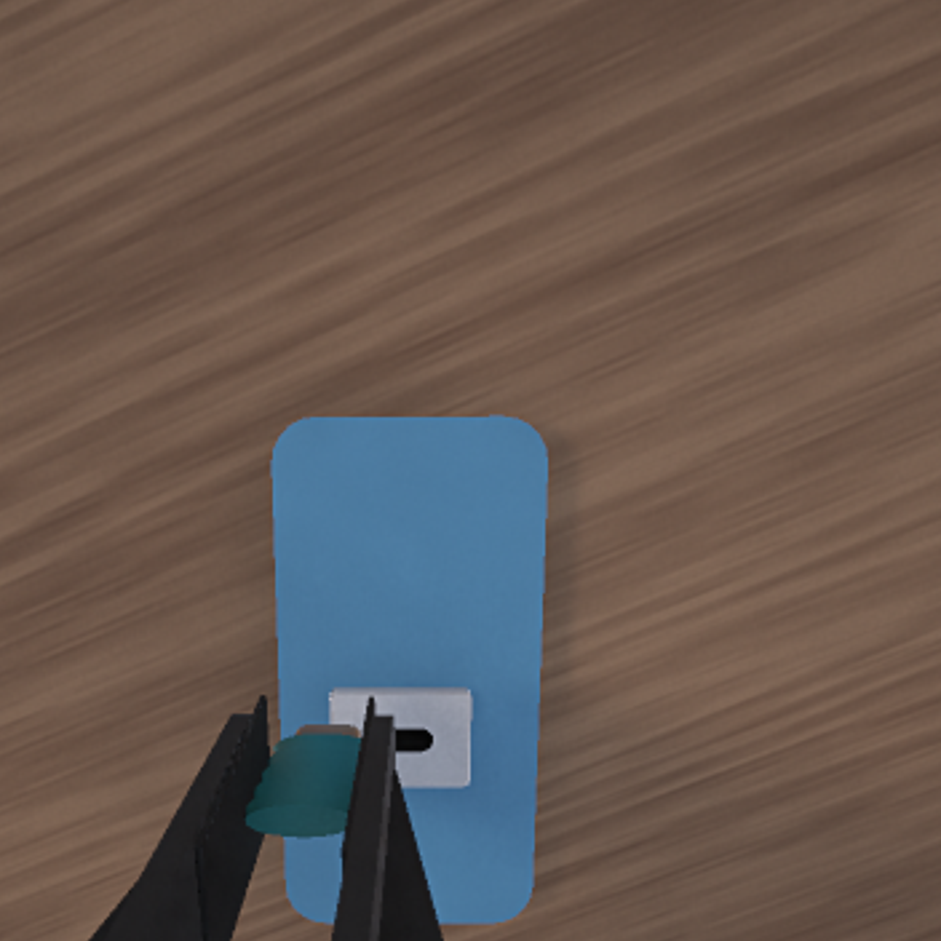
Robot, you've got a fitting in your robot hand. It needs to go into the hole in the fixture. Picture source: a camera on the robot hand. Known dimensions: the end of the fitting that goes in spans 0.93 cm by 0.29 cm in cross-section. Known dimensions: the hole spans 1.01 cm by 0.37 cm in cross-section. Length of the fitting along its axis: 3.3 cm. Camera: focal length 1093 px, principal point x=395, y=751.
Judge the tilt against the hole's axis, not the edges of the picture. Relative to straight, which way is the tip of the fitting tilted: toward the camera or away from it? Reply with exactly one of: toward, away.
toward
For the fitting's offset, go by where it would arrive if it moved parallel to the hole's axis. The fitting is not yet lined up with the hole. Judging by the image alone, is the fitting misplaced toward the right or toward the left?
Toward the left
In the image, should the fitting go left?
No
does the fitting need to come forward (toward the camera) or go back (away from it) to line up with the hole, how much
back, 2.9 mm
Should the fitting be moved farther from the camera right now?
Yes
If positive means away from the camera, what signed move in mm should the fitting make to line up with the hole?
+2.9 mm
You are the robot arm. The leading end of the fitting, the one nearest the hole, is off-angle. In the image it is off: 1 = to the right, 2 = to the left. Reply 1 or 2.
1
